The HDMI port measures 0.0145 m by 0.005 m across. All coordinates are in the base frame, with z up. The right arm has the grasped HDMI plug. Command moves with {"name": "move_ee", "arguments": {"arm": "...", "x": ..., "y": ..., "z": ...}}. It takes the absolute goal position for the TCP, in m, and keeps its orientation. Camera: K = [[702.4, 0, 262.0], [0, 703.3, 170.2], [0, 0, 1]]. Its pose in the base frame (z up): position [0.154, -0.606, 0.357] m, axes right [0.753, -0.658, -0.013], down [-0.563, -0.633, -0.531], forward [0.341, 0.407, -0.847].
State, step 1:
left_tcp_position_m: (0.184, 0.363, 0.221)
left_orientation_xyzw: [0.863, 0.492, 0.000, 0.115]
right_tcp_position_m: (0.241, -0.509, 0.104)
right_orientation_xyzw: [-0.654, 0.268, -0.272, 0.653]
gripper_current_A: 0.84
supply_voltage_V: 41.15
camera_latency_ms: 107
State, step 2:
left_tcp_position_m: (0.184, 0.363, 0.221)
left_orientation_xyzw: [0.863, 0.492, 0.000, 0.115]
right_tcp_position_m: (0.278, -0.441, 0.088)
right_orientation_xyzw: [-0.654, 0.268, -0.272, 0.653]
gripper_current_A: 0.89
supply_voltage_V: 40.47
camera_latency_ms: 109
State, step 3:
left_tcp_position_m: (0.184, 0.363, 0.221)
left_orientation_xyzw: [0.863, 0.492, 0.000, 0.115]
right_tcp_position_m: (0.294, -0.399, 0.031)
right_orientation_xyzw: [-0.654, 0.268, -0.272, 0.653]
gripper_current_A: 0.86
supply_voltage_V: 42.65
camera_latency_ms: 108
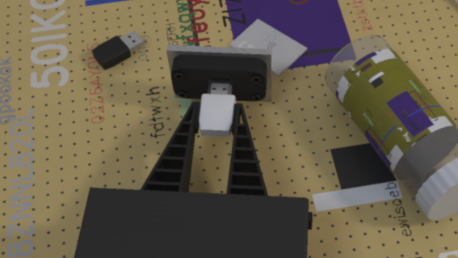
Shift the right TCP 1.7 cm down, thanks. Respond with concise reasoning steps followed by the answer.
Now at (0.294, -0.399, 0.031)
Move by (0.000, 0.000, -0.017)
x: 0.294 + 0.000 = 0.294
y: -0.399 + 0.000 = -0.399
z: 0.031 - 0.017 = 0.014
Answer: {"name": "move_ee", "arguments": {"arm": "right", "x": 0.294, "y": -0.399, "z": 0.014}}

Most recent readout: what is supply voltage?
42.65 V
